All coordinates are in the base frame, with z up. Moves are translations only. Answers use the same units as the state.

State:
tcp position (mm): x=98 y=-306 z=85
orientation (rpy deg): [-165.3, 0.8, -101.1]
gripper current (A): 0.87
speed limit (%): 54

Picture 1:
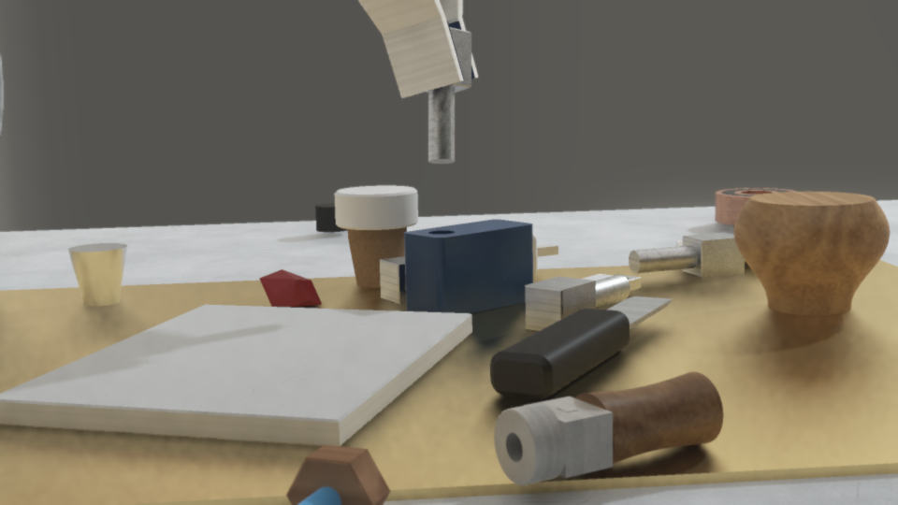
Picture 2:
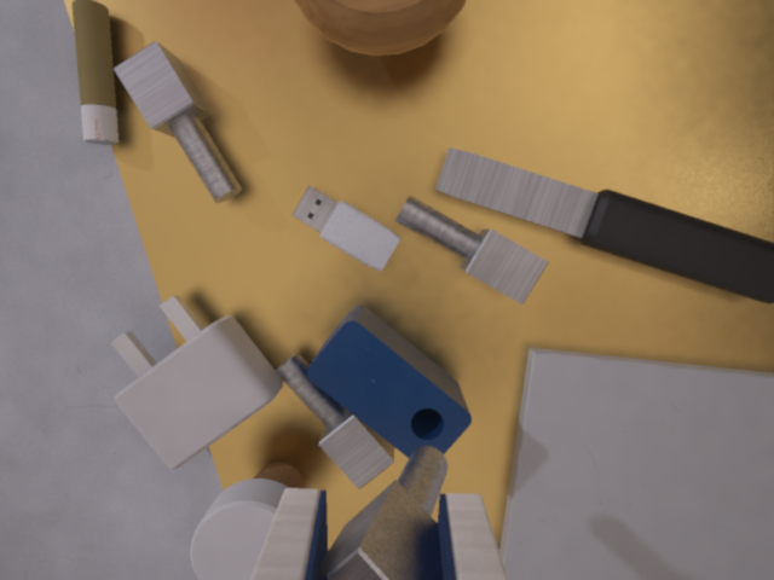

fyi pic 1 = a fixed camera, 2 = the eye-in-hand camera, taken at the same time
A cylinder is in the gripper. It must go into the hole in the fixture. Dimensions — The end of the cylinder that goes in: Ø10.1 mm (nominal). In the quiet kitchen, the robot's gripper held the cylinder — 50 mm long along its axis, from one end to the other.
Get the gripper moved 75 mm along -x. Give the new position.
x=23 y=-306 z=85
